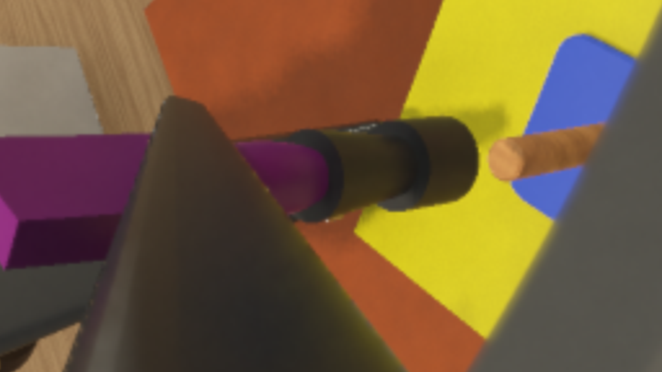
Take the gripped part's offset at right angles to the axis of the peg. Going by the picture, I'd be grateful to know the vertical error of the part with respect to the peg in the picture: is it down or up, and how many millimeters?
Up, 1.6 mm
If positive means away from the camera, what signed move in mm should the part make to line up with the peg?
+4.2 mm
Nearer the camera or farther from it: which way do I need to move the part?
Farther from it.
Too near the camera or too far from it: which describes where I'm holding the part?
Too near the camera.
